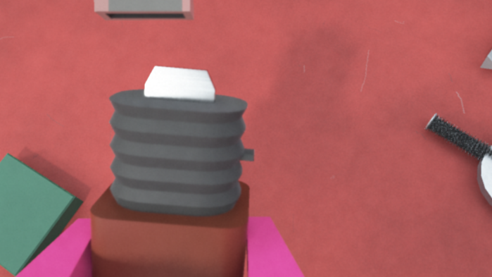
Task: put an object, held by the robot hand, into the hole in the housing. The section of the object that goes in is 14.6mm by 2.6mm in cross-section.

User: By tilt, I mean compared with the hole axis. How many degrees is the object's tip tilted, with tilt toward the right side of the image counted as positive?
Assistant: 2°
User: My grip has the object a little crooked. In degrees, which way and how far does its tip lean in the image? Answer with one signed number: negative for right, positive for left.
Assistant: -2°
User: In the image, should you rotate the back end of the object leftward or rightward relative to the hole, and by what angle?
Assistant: Rightward, 2°
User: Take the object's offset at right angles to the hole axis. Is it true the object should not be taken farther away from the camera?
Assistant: No
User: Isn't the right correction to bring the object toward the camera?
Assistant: No
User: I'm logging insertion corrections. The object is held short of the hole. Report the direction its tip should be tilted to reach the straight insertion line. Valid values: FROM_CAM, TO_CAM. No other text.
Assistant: FROM_CAM
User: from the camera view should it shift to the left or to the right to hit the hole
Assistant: to the left
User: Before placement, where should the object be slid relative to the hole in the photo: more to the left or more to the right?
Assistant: It should be slid more to the left.
